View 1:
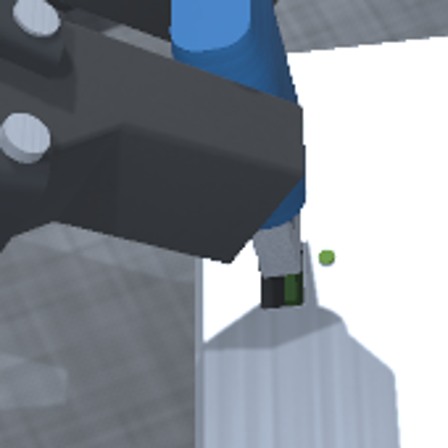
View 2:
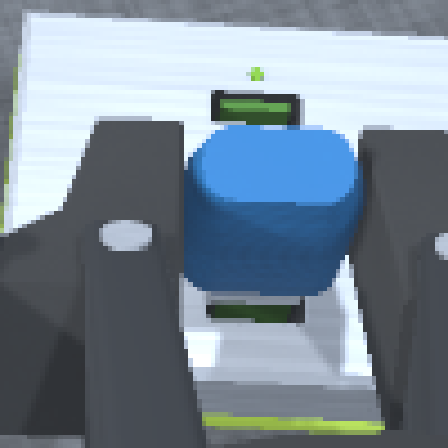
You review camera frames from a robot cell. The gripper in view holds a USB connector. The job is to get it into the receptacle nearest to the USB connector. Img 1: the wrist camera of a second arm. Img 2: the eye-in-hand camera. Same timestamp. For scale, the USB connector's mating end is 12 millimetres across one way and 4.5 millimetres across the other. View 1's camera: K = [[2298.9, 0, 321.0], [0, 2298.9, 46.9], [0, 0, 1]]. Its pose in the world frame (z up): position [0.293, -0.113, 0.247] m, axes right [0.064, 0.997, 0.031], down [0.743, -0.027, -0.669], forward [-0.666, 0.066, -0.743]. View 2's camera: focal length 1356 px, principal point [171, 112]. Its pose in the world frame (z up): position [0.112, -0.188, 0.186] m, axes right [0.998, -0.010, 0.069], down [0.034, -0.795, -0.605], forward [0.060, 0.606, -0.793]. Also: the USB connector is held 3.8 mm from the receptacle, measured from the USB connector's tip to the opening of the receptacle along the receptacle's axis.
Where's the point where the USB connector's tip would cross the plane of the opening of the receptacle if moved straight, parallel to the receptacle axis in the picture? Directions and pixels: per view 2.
[248, 297]

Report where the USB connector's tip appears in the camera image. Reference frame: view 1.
[281, 235]

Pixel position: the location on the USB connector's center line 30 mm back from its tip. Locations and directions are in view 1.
[228, 56]

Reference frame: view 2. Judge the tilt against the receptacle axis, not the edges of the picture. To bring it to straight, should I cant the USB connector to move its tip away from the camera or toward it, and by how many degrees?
Tip toward the camera, 3°

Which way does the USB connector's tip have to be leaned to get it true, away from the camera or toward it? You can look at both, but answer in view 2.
Toward

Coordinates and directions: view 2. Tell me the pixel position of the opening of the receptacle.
[256, 302]

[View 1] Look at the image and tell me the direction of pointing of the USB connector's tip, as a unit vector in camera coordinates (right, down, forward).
[0.17, 0.69, 0.71]

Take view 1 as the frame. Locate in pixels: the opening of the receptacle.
[280, 262]

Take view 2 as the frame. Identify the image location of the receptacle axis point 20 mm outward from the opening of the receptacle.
[276, 242]

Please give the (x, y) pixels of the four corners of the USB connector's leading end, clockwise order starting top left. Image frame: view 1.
[261, 198], [299, 193], [301, 274], [262, 279]

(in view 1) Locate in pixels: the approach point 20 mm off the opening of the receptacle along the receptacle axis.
[254, 154]

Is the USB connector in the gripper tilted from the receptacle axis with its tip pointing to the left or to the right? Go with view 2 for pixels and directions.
Right

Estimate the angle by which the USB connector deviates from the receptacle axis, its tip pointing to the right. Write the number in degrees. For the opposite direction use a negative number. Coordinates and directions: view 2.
2

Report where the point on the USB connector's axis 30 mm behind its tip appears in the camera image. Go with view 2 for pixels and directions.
[271, 197]

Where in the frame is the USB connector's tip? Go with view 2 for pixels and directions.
[251, 287]

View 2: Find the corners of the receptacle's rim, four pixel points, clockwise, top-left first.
[207, 281], [304, 286], [305, 324], [206, 319]

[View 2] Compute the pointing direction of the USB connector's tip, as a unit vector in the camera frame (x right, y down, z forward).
[-0.02, 0.43, 0.90]

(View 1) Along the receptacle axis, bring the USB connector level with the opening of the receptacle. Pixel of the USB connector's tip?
[286, 255]
